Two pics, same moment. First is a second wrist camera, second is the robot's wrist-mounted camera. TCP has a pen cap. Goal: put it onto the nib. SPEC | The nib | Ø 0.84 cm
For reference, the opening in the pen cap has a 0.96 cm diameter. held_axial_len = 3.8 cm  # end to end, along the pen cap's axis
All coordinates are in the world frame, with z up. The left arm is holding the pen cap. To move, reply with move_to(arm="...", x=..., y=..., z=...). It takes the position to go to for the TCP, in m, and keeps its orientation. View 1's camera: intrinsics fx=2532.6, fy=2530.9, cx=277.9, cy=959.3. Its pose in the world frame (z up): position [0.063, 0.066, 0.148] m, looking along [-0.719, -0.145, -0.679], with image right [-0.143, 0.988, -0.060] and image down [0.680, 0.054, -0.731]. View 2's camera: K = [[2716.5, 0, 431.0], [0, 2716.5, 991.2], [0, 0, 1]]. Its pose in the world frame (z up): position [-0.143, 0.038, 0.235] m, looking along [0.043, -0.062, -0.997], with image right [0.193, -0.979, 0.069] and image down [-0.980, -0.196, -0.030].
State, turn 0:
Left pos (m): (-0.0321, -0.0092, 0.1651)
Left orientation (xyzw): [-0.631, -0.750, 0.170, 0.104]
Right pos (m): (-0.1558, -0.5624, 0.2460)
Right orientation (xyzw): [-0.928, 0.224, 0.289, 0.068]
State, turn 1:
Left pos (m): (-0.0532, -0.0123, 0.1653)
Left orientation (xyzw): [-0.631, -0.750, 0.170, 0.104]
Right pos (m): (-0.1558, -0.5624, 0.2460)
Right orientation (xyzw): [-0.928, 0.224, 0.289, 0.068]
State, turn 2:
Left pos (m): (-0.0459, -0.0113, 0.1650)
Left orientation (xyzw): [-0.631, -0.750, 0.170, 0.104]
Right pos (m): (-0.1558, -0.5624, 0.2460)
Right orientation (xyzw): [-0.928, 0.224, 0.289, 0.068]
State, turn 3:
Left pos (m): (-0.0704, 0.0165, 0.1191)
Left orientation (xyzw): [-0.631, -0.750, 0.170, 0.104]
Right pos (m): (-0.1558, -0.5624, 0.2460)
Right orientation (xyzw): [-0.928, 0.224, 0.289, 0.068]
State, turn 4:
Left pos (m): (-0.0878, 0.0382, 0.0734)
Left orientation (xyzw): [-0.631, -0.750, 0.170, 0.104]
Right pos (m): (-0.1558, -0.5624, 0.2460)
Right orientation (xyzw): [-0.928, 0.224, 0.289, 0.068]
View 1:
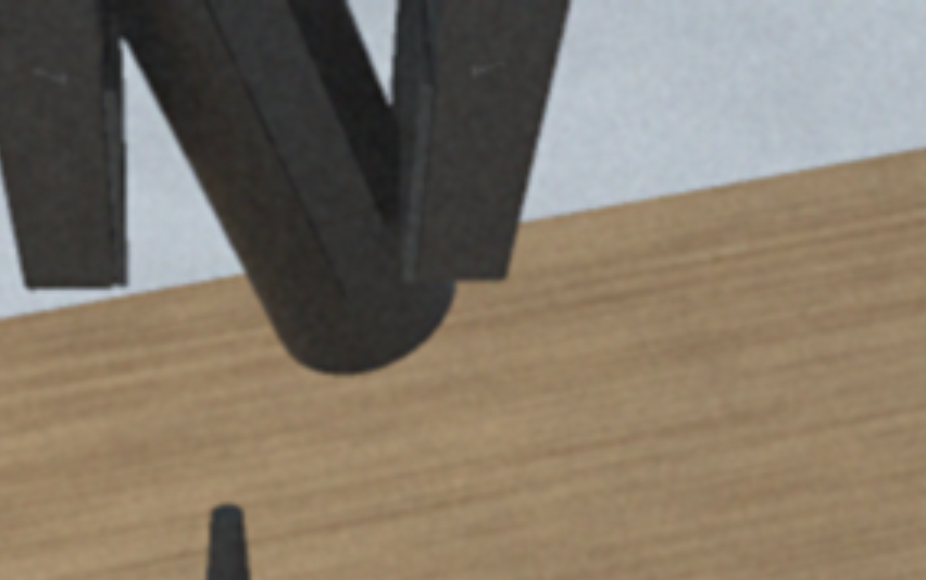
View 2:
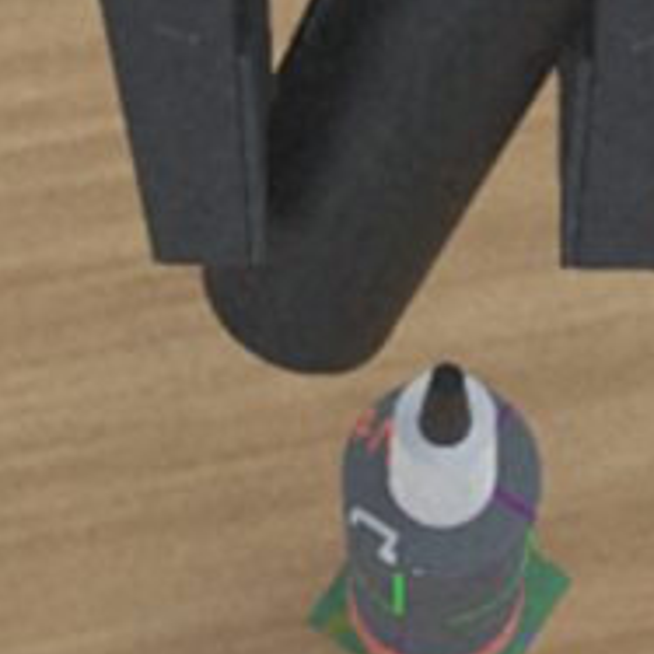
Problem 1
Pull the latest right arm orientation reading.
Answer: [-0.928, 0.224, 0.289, 0.068]
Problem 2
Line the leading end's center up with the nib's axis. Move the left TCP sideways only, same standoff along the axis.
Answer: move_to(arm="left", x=-0.0864, y=0.0285, z=0.0740)
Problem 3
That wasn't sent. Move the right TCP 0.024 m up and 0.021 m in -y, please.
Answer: move_to(arm="right", x=-0.1558, y=-0.5834, z=0.2700)
